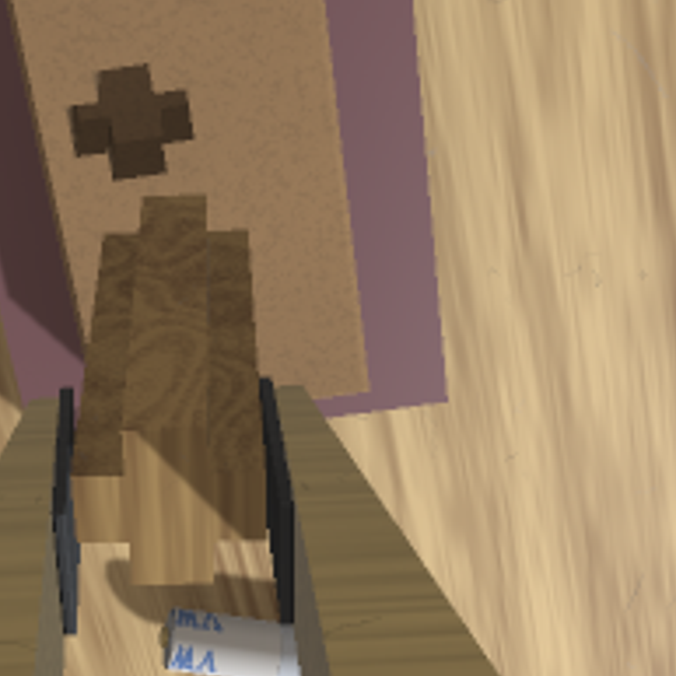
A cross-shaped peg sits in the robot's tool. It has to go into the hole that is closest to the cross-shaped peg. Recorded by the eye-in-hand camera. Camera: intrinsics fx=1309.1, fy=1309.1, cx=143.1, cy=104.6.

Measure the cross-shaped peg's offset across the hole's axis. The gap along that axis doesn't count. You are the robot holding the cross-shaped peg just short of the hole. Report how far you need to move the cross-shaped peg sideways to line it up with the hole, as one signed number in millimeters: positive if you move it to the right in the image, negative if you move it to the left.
-5 mm
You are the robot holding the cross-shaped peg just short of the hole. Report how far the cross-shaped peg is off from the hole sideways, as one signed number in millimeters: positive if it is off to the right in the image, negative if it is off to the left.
+5 mm
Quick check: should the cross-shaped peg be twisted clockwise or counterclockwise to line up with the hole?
counterclockwise
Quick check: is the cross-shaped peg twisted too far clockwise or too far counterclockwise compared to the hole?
clockwise
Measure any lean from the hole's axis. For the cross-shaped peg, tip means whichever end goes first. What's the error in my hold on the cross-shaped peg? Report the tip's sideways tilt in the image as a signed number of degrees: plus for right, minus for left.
2.5°
